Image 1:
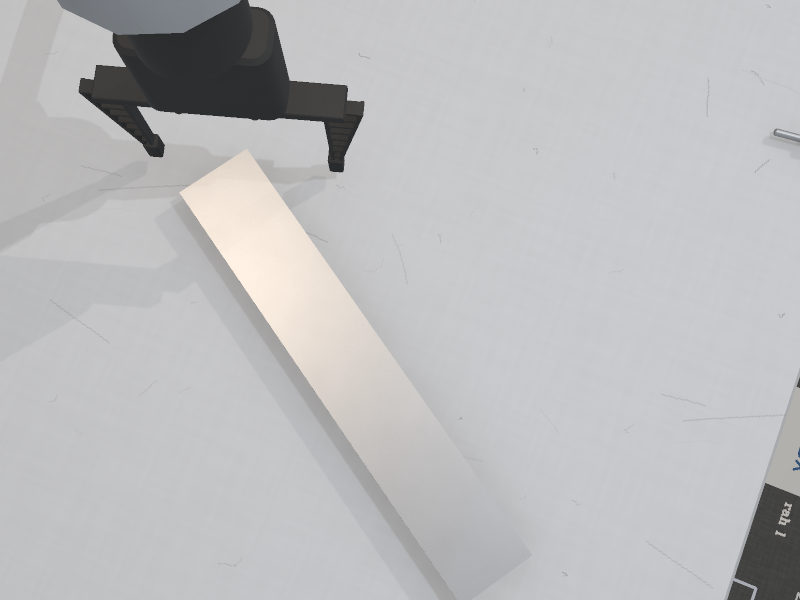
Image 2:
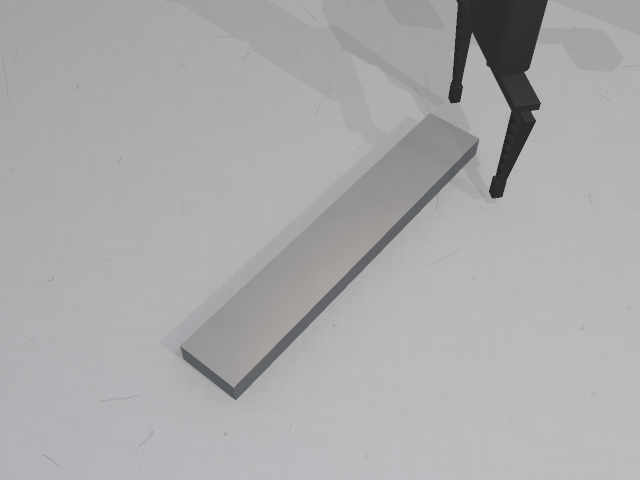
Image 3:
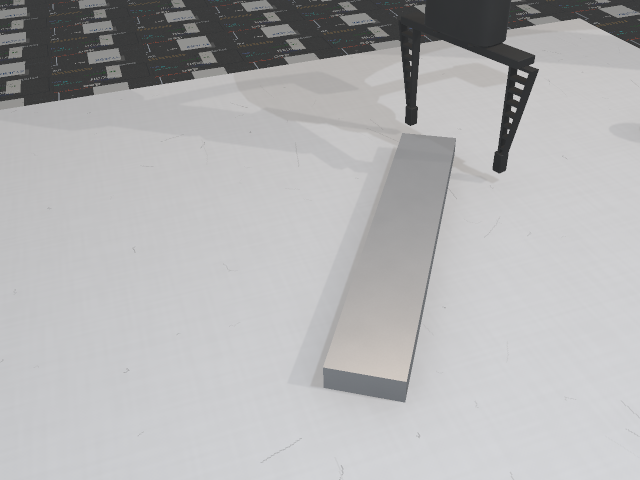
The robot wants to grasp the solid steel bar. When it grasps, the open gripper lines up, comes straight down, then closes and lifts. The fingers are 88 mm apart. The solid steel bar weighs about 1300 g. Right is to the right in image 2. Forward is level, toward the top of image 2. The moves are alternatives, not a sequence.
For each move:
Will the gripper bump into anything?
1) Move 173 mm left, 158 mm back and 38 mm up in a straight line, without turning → Yes.
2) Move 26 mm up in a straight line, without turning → No.
